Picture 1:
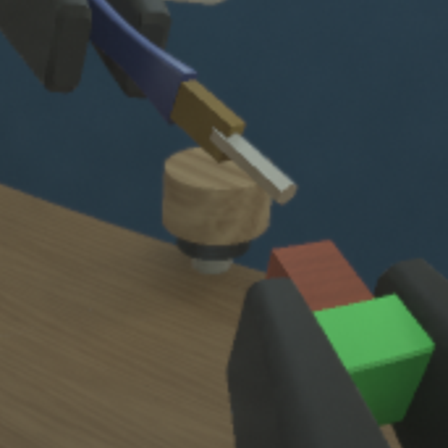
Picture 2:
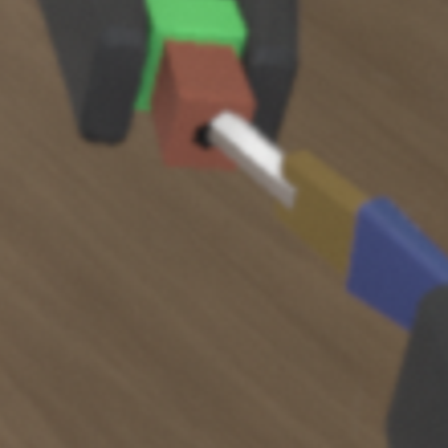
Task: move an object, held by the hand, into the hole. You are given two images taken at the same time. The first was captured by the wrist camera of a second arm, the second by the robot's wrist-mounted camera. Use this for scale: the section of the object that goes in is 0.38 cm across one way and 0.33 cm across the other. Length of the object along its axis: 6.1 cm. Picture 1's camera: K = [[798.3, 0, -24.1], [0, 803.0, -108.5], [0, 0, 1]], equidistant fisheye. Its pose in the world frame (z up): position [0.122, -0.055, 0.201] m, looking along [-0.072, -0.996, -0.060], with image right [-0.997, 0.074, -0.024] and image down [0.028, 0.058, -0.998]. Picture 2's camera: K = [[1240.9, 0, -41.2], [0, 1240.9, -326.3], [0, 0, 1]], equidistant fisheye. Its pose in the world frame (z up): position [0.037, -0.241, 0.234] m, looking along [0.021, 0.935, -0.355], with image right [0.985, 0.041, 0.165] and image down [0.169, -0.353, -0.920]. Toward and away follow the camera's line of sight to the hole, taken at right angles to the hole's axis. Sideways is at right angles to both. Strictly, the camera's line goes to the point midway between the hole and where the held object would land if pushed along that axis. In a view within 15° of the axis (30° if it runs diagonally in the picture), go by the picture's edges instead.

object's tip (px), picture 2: [223, 128]
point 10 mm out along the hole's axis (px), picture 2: [224, 186]
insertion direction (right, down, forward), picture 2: [0.02, -0.21, 0.98]

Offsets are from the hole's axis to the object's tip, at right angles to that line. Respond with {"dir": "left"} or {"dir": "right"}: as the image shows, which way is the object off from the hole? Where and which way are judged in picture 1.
{"dir": "right"}

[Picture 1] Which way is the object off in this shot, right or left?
It's off to the right.
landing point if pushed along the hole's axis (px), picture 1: [314, 230]
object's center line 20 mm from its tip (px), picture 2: [332, 217]
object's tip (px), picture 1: [287, 194]
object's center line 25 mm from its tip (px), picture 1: [184, 100]
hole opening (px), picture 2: [209, 135]

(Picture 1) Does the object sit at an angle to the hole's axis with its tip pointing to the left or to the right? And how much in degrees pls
9° right
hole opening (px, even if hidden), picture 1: [294, 272]

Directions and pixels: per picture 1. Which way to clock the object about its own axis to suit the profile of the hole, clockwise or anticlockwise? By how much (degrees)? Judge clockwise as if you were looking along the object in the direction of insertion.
Unclear from this view: somewhere between 15° clockwise and 14° anticlockwise. I'd look again from closer, or from another side.
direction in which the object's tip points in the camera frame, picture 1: [0.38, 0.33, -0.86]

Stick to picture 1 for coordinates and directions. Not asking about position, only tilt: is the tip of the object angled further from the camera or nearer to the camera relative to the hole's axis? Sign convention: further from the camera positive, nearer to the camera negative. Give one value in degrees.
18
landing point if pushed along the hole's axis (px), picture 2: [209, 84]

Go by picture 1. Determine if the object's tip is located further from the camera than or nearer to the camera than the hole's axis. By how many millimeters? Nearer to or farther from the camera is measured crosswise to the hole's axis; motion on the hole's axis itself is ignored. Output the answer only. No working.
4 mm nearer
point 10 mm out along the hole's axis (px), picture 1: [266, 230]
